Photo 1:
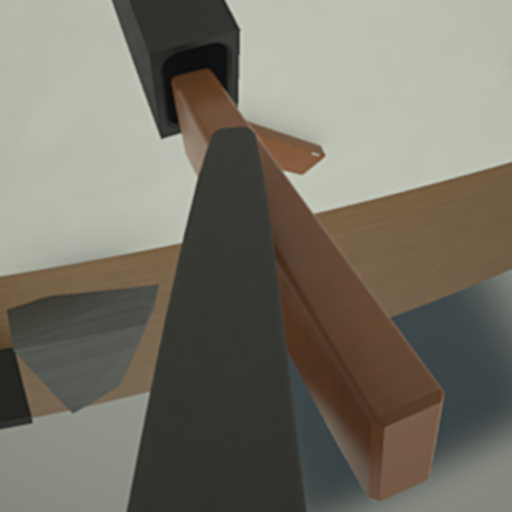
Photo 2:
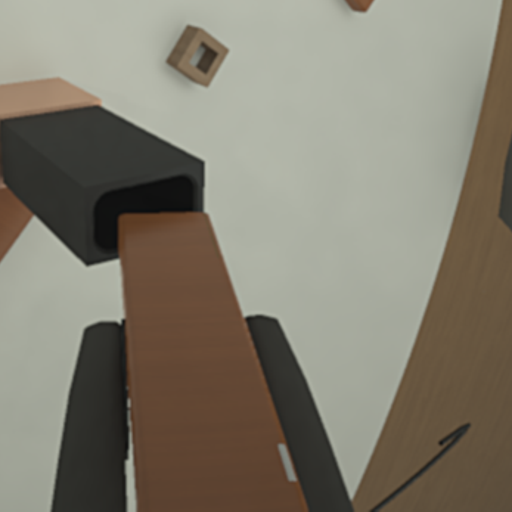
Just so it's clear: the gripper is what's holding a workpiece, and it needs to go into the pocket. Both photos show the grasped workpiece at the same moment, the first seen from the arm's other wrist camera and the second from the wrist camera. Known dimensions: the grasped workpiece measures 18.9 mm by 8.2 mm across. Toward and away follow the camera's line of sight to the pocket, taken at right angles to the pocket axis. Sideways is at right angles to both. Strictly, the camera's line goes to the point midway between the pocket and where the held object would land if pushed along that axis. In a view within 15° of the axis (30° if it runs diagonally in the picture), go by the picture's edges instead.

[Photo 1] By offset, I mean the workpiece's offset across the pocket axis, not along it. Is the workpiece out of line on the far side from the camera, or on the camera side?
On the far side from the camera, 0.7 mm.
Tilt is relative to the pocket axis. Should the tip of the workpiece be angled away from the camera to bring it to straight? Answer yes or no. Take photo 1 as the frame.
no
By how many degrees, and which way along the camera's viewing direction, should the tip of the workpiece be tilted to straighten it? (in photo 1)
25° toward the camera
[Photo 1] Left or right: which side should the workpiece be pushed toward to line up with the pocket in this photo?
right
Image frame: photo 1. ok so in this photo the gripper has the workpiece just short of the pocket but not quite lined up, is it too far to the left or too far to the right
too far to the left
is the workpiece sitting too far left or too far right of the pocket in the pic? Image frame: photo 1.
too far left
